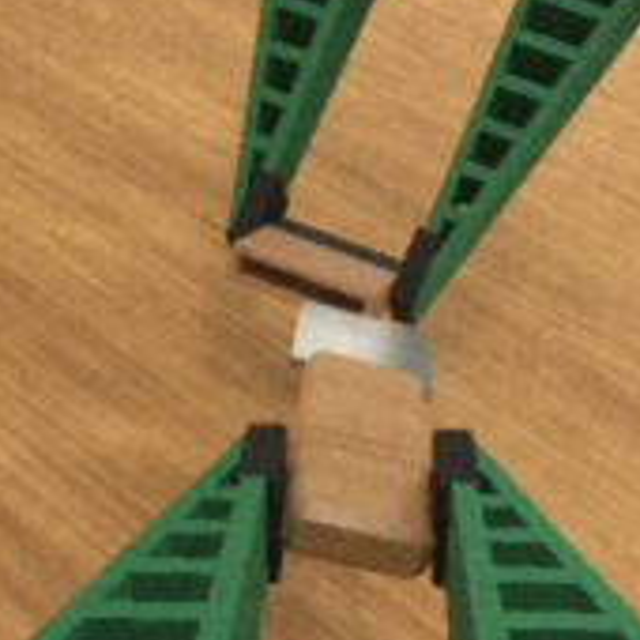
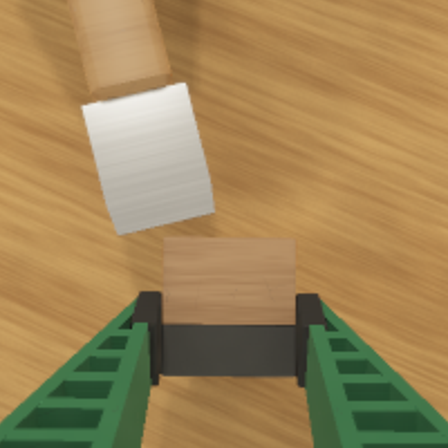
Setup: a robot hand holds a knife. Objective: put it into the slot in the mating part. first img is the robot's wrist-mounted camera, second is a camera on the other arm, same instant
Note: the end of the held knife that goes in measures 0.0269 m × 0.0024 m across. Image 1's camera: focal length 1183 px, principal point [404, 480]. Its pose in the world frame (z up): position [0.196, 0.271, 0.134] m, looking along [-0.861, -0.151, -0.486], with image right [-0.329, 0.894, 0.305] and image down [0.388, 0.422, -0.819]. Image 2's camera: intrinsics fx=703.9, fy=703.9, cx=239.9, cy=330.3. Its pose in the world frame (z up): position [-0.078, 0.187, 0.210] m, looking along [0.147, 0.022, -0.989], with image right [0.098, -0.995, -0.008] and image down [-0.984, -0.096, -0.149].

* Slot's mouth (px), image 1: [299, 286]
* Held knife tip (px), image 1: [363, 318]
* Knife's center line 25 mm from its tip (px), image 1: [362, 361]
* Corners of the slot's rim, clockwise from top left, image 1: [240, 254], [364, 301], [358, 319], [235, 272]
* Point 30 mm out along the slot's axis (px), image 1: [251, 320]
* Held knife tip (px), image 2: [166, 224]
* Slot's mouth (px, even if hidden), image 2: [229, 240]
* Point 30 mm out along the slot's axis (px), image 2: [231, 123]
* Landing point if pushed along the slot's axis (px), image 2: [166, 239]
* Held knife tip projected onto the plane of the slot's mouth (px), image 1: [368, 314]
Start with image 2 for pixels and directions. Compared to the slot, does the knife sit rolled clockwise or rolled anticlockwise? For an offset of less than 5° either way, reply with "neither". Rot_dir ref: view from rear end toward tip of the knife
neither
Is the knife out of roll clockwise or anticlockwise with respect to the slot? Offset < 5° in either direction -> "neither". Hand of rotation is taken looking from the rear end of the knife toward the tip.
neither
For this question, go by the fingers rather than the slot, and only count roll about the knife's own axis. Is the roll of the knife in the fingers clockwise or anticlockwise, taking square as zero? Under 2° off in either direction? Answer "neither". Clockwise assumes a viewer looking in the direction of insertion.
Clockwise
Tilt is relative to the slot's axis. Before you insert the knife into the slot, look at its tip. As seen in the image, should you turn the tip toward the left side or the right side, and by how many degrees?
The left side, 15 degrees
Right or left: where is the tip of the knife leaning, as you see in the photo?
right
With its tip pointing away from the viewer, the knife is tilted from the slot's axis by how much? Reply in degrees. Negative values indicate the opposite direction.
-1
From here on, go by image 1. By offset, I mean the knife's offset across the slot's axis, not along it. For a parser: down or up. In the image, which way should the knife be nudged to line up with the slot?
up
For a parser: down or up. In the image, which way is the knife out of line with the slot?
down
